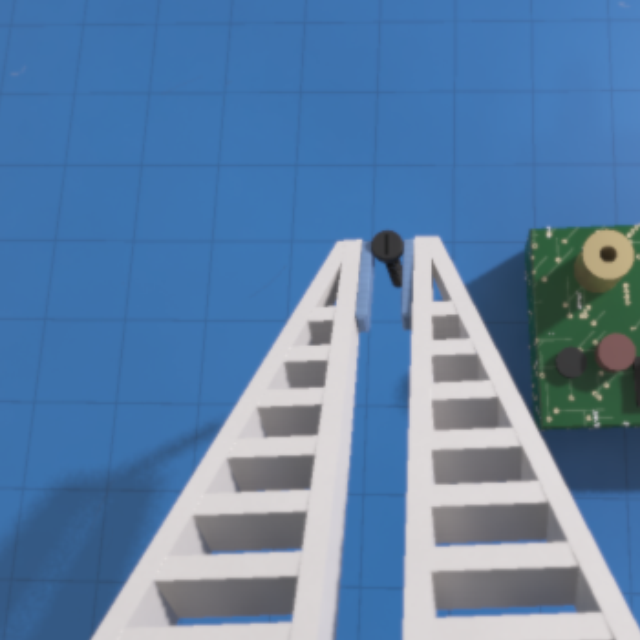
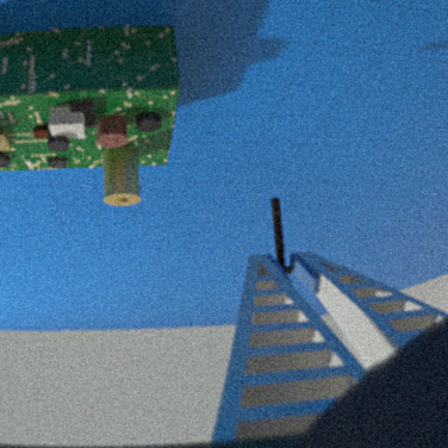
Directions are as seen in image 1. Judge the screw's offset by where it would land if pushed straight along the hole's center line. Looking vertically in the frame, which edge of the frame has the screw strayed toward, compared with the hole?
The bottom edge
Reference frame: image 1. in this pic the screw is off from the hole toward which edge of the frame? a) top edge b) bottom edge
b
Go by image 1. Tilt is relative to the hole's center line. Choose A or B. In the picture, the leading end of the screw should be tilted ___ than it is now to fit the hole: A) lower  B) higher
B
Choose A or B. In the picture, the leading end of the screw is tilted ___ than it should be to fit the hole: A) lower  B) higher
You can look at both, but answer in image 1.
A
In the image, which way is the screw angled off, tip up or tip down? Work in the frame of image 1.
Tip down
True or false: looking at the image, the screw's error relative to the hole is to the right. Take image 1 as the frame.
False
